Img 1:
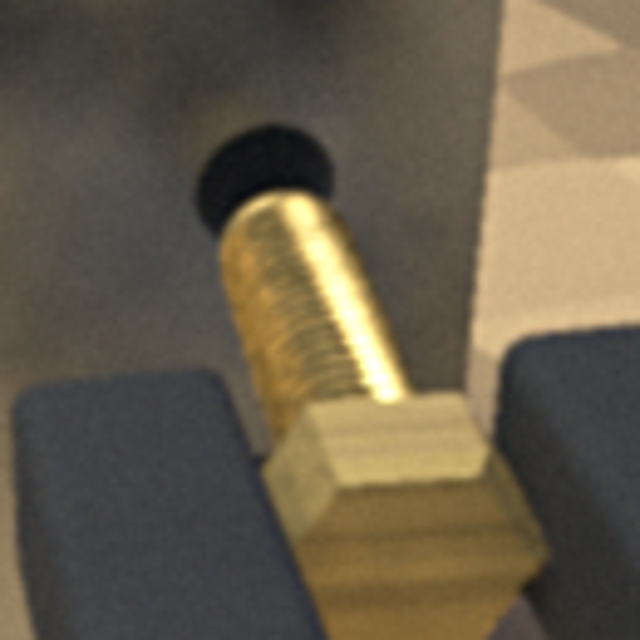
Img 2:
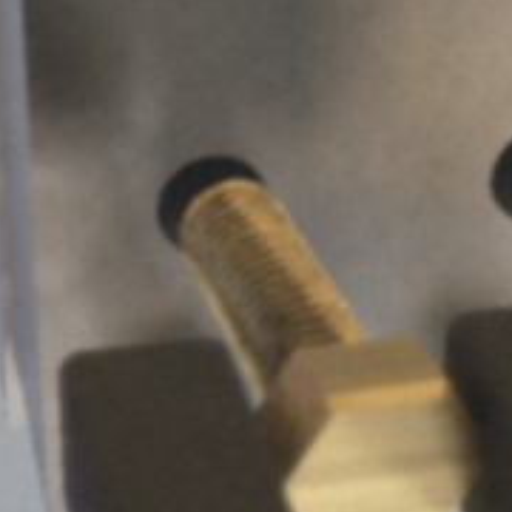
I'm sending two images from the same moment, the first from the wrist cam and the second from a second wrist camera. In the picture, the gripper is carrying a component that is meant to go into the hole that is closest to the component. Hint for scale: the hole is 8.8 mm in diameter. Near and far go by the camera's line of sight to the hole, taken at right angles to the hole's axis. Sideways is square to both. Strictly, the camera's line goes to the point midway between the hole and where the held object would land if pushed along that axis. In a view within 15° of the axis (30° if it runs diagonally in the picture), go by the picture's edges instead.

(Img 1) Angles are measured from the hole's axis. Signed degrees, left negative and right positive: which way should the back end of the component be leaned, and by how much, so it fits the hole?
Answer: +3°
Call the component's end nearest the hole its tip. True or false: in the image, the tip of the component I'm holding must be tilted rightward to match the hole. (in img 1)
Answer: False
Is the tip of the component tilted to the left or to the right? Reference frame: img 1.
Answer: The tip is tilted to the right.
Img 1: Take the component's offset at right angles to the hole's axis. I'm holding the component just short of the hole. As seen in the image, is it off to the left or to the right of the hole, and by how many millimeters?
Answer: To the left, 0.6 mm
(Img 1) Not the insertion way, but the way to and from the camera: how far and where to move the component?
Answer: 1.0 mm closer to the camera
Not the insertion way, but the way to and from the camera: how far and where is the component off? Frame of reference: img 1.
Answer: 1.0 mm too far from the camera
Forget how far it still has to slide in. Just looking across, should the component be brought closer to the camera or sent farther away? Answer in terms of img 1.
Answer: closer
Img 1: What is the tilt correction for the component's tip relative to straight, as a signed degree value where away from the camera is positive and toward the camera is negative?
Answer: -2°
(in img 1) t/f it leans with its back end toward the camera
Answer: true
